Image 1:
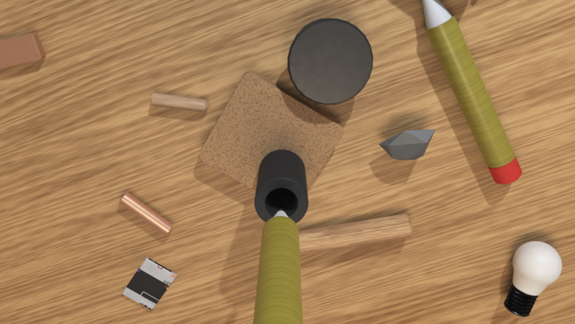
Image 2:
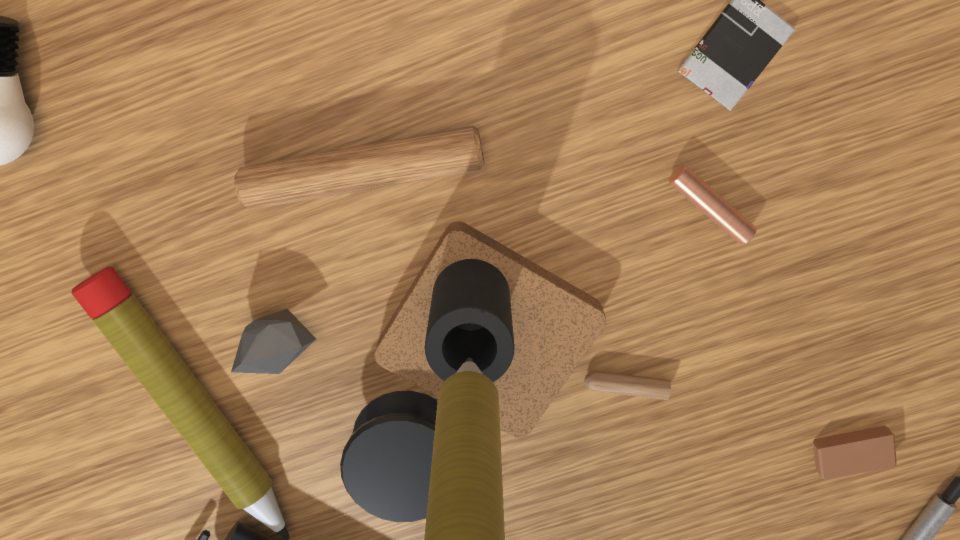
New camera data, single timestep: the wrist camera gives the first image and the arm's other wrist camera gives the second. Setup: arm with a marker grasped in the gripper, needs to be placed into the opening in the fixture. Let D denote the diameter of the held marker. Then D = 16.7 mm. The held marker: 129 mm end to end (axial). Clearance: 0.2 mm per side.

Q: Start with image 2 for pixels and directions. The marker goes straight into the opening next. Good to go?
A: Yes. It's lined up and straight, so guide it straight in.
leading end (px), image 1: (281, 210)
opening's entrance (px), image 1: (281, 203)
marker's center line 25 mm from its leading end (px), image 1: (280, 233)
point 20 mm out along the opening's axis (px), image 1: (281, 220)
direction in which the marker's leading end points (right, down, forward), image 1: [0.00, -0.33, 0.94]
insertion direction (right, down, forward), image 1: [0.00, -0.34, 0.94]
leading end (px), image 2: (469, 360)
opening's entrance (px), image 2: (469, 348)
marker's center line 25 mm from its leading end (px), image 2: (468, 399)
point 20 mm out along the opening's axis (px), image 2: (468, 377)
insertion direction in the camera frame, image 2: [0.00, -0.33, 0.94]
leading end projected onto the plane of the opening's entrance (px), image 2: (469, 348)
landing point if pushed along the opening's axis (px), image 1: (281, 203)
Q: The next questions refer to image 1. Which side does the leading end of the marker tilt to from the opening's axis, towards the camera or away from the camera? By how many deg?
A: 0.2 deg away
